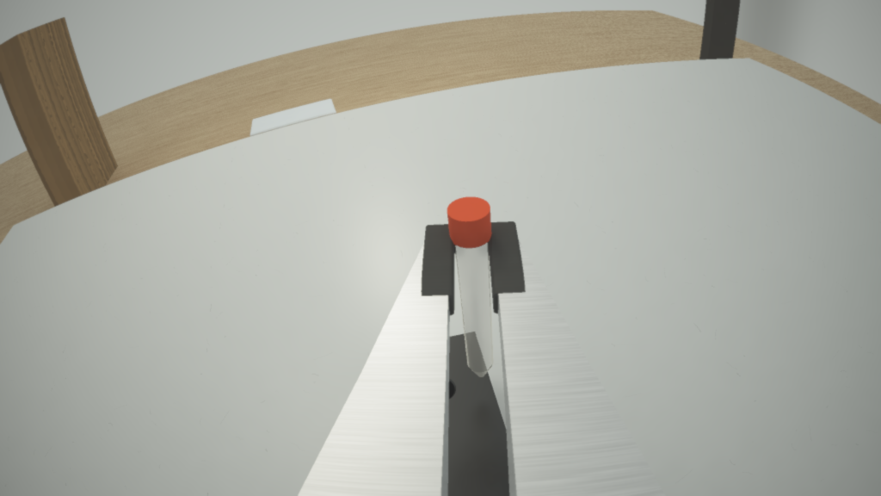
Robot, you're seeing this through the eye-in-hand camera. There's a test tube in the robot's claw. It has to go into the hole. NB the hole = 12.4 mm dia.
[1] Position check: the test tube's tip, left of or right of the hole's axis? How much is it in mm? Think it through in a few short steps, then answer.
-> Tip at [481, 374], hole at [441, 389]
Gap along the axis ≈ 13.3 mm
Pushed straight in, it lands at [481, 390]
Its miss has a component of 40.3 px right
Scale that way ≈ 2.21 px/mm
Offset = 40.3 / 2.21 = 18.2 mm
Answer: Right, 18.2 mm
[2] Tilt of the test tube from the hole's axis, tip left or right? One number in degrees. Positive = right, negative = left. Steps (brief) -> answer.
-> Tip at [481, 374]
50 mm back along its center line: [475, 293]
If it were straight, that would be at [477, 293]
The difference has a component of 2.7 px left
At about 2.89 px/mm, that's 2.7 / 2.89 = 0.9 mm
Its back end leans asin(0.9 / 50) = 1° that way, so its tip points right
Answer: +1
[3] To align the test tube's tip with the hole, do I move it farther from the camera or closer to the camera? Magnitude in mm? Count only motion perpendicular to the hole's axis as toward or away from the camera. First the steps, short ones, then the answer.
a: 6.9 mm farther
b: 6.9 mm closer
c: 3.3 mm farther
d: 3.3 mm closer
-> Tip at [481, 374], hole at [441, 389]
Gap along the axis ≈ 13.3 mm
Pushed straight in, it lands at [481, 390]
Its miss has a component of 6.1 px closer to the camera
Scale that way ≈ 1.84 px/mm
Offset = 6.1 / 1.84 = 3.3 mm
Answer: c
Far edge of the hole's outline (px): [440, 378]
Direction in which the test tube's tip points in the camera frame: [0.10, 0.78, 0.62]
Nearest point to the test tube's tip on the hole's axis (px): [438, 372]
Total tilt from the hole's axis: 1 degree
